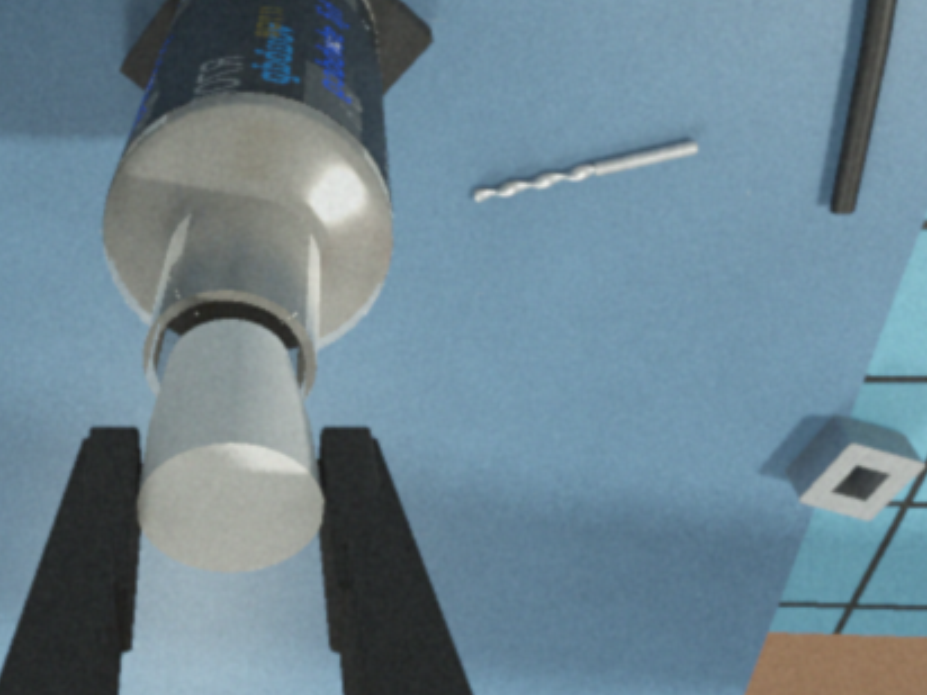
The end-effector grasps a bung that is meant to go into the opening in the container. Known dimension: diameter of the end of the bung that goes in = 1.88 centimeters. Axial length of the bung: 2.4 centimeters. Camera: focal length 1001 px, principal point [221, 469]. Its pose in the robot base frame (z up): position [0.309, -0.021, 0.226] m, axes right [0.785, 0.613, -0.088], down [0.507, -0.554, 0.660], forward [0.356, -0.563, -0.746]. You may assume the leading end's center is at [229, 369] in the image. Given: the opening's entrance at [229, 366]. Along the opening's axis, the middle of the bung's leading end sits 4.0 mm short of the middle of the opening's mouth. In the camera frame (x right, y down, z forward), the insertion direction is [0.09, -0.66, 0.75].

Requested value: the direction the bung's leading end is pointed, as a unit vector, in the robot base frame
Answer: [-0.10, -0.02, -0.99]

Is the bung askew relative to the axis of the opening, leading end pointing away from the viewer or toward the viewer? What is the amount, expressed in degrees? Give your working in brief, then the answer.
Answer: If it were straight, the bung would be seen about 36° from end-on
It's seen about 39° from end-on
Its rear end leans 39 - 36 = 3° away from the viewer, so its leading end points toward the viewer
Final answer: toward, 3°

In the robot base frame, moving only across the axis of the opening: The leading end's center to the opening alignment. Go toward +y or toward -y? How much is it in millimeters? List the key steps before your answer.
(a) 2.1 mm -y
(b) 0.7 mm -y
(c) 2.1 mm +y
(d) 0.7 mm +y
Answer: Move to the right ≈ -0.1 mm, along [0.85, 0.53, 0.00]
Move away from the viewer ≈ 2.4 mm, along [0.53, -0.85, 0.00]
y: -0.1 × 0.53 + 2.4 × -0.85 = -2.1 mm
Final answer: a

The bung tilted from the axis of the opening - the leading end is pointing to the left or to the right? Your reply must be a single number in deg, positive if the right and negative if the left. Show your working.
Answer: Leading end at [229, 369]
20 mm back along its center line: [230, 484]
If it were straight, that would be at [214, 477]
The difference has a component of 16.9 px to the right
At about 9.17 px/mm, that's 16.9 / 9.17 = 1.8 mm
Its rear end leans asin(1.8 / 20) = 5° that way, so its leading end points to the left
Final answer: -5

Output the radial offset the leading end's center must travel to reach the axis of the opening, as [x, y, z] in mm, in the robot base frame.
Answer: [1.2, -2.0, 0.0]

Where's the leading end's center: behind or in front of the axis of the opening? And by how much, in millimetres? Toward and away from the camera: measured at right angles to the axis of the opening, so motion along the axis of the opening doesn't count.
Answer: in front, 2.4 mm

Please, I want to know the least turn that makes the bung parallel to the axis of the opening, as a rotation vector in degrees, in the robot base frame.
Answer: [1, -6, 0]
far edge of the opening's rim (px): [220, 424]
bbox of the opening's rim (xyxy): [153, 300, 305, 425]
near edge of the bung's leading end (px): [236, 319]
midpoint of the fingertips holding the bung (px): [229, 460]
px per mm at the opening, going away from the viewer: 6.4
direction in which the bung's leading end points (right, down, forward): [0.00, -0.70, 0.72]
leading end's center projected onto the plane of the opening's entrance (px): [231, 351]
